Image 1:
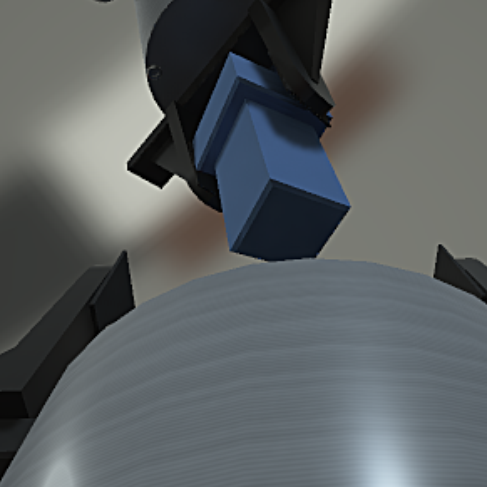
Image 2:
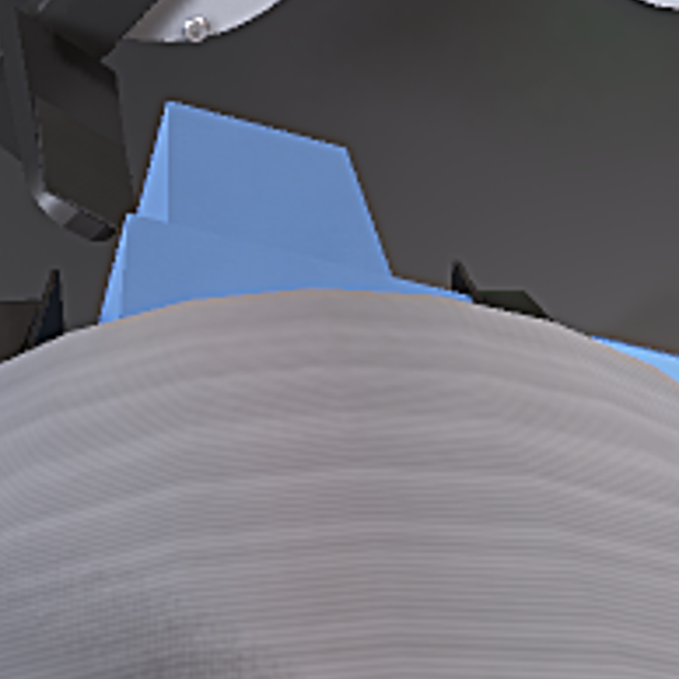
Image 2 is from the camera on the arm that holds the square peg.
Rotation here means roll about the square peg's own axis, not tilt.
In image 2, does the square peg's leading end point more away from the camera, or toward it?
Away
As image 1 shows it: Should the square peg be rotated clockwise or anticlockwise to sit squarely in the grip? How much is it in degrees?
Clockwise, 17°
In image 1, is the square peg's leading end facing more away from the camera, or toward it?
Toward
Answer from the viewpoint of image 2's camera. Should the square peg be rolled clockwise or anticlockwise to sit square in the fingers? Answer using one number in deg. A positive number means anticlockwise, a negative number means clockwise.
+17
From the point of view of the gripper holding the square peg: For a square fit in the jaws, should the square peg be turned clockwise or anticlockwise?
Anticlockwise
